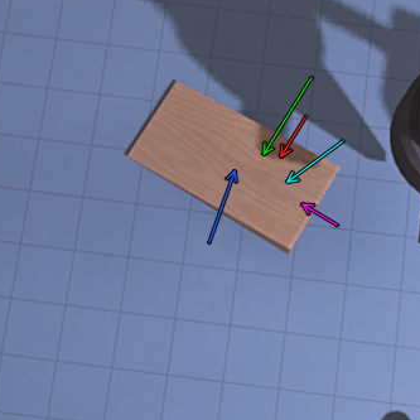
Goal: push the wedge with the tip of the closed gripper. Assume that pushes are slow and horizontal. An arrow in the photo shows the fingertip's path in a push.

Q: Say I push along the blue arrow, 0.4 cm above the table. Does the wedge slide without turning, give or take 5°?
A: No.
